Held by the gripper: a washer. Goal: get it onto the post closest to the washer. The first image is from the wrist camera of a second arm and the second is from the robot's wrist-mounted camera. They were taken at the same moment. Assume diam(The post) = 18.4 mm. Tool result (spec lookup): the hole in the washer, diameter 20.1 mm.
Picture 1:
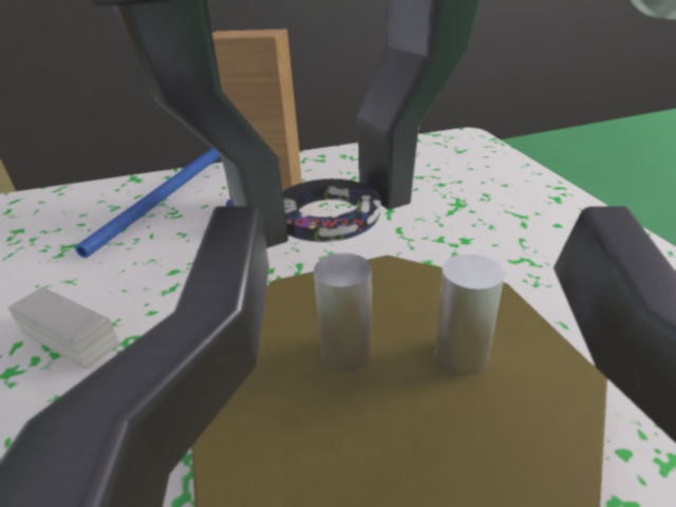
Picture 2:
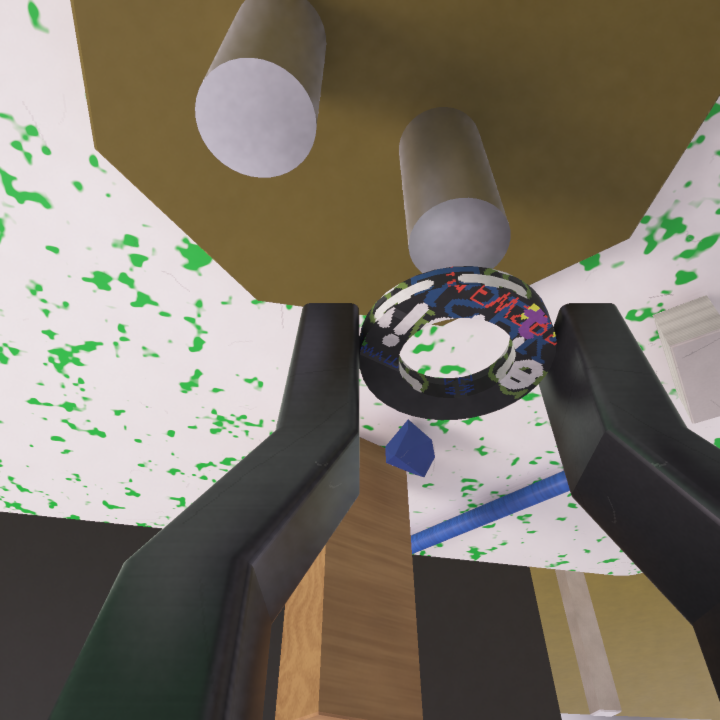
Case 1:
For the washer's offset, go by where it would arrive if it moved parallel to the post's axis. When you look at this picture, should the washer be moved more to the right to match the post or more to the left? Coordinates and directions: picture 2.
right
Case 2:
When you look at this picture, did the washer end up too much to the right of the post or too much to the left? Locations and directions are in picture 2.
left
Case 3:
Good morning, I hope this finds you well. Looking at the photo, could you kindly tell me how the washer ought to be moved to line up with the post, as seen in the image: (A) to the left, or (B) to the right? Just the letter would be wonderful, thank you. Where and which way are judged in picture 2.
B
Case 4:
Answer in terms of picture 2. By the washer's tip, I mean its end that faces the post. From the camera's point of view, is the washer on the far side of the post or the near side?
The far side
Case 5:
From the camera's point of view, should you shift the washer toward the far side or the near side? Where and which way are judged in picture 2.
The near side
